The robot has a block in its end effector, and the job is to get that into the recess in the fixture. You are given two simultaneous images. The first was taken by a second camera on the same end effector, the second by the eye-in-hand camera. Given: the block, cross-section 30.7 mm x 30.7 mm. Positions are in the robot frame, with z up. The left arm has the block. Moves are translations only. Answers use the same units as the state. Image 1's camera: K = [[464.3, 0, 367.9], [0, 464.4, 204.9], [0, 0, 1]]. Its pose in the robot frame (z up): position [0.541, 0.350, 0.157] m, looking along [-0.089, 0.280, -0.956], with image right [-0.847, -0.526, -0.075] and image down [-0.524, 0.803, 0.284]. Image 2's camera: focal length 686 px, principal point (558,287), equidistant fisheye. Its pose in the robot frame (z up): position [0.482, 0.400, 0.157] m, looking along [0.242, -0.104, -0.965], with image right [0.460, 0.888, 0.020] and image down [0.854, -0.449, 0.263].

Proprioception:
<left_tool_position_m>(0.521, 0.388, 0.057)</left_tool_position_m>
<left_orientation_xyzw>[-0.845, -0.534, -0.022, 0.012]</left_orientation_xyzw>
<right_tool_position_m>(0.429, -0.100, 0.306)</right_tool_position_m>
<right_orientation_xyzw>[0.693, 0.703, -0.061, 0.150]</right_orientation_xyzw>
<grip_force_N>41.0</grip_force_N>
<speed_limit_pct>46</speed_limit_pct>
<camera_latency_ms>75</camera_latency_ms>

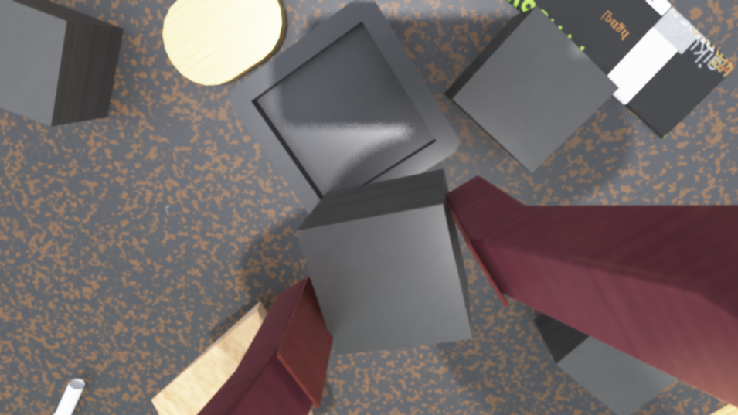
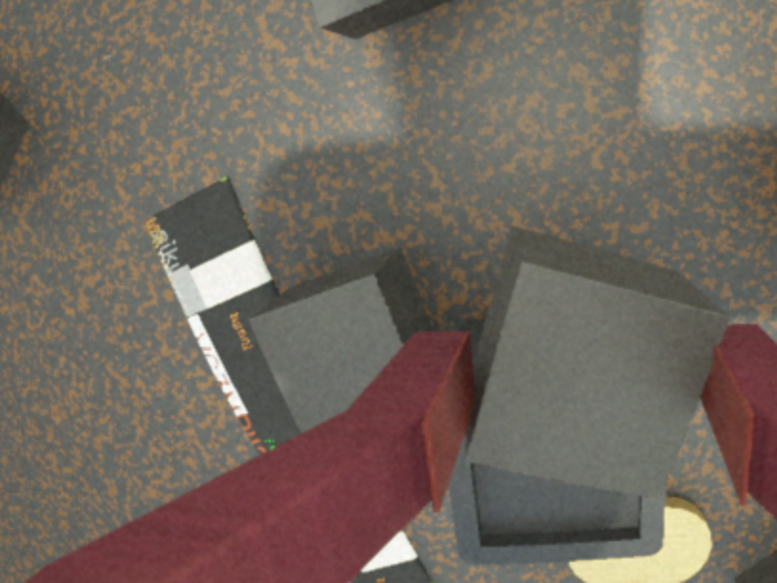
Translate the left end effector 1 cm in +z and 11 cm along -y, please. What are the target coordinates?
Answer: (0.521, 0.278, 0.067)
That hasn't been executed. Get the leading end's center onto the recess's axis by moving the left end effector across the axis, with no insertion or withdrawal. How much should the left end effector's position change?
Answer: (0.028, -0.017, 0.000)
